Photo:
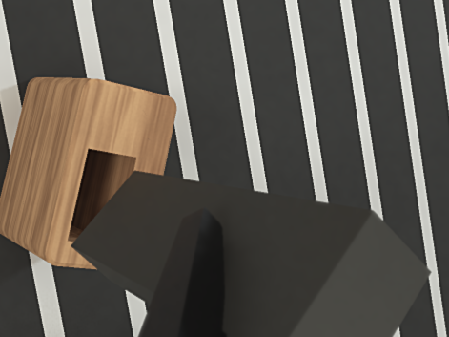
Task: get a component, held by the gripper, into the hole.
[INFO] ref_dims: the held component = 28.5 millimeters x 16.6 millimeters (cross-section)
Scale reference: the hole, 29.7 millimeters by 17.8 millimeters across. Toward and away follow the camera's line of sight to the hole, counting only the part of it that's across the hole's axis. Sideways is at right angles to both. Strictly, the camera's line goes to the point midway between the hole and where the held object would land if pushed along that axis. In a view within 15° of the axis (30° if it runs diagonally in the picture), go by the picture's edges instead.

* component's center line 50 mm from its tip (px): (189, 249)
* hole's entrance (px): (103, 197)
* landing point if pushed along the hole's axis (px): (93, 213)
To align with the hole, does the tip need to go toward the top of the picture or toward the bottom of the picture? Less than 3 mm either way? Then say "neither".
up
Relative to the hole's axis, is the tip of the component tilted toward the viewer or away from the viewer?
away
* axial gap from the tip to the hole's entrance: 22 mm
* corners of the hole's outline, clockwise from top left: (88, 148), (136, 157), (117, 246), (67, 240)
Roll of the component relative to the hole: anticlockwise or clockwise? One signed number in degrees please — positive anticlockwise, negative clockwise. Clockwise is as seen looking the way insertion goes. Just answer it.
-31.1
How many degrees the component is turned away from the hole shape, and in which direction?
31.1° clockwise
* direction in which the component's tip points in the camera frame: [-0.48, 0.09, 0.87]
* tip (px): (122, 224)
